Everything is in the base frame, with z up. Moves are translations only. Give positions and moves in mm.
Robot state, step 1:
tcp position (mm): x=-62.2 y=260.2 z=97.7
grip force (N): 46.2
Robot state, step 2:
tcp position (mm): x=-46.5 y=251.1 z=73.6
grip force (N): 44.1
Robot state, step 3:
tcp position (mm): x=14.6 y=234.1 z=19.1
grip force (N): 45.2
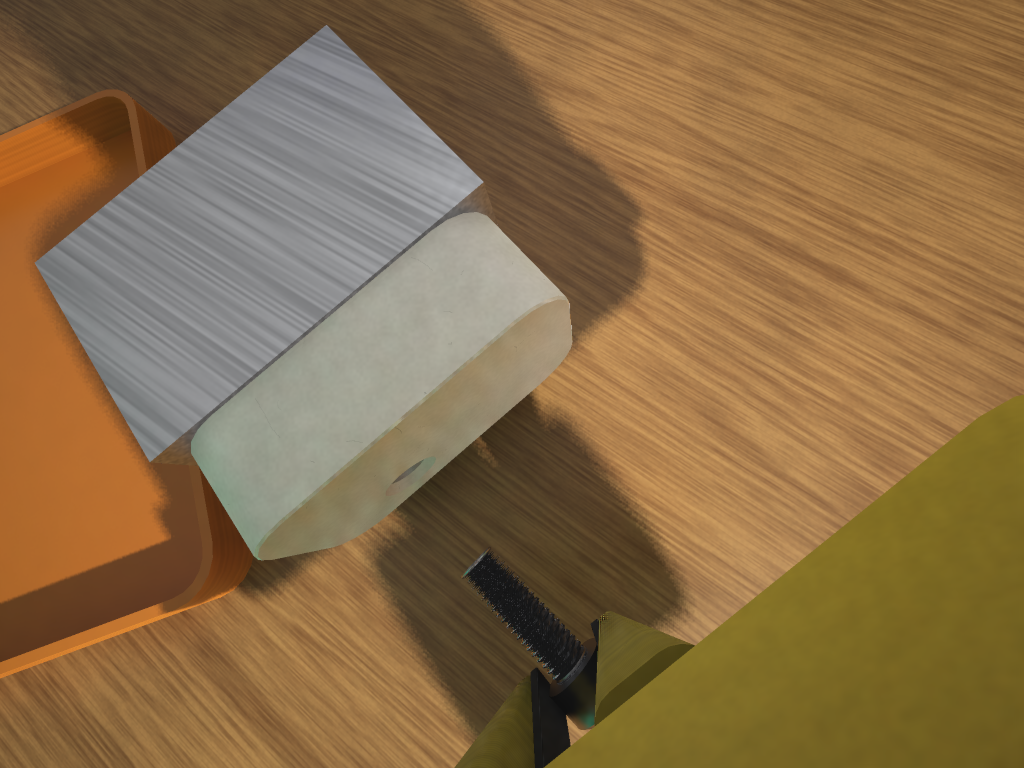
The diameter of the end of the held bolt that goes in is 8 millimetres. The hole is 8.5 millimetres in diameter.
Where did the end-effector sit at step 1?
x=-62.2 y=260.2 z=97.7

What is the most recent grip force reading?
45.2 N

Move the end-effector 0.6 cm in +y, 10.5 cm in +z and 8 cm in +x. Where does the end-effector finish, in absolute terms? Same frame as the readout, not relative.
x=94.6 y=240.1 z=124.1
